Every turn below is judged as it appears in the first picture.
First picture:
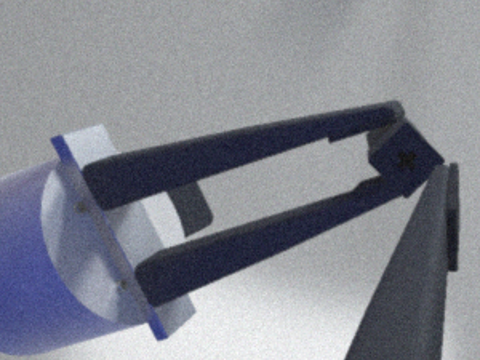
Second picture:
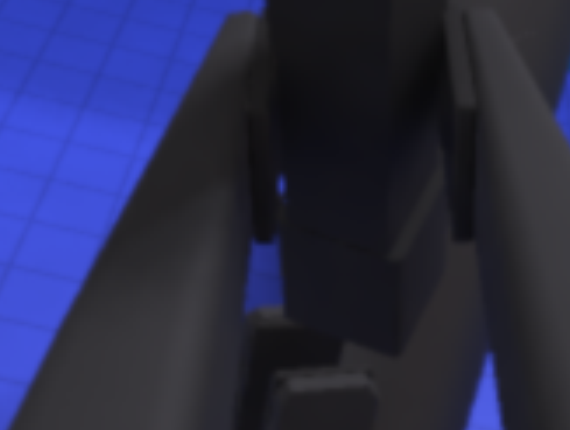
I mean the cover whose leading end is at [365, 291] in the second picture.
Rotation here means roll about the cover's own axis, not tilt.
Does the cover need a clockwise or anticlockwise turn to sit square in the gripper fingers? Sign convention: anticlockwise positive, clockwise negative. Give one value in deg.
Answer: -24
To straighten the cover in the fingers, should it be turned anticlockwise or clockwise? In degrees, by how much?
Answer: Clockwise, 24°
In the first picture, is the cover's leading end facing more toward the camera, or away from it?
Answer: Toward
